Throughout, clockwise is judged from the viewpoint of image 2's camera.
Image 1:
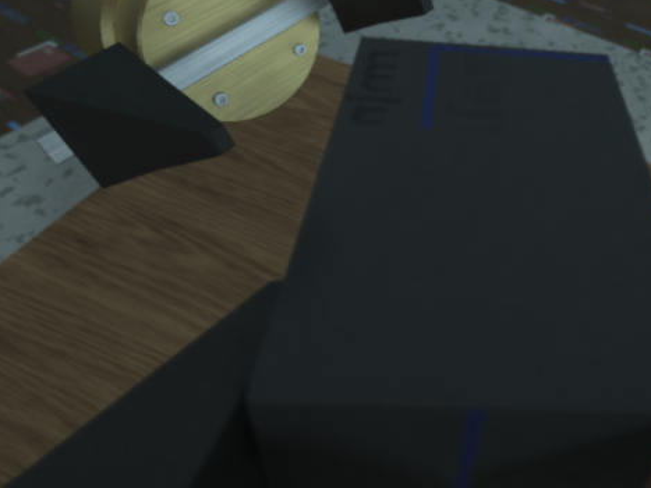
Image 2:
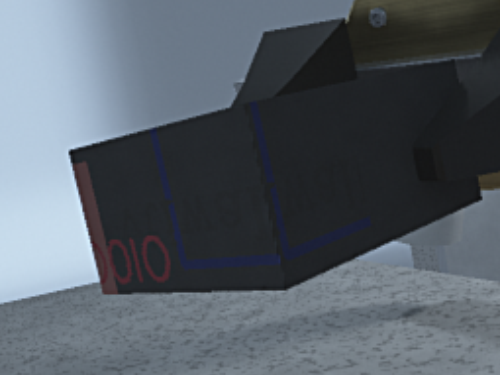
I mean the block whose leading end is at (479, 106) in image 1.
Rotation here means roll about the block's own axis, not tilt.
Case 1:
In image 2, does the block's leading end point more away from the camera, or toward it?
toward
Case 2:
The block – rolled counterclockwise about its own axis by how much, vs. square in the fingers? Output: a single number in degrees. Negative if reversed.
7
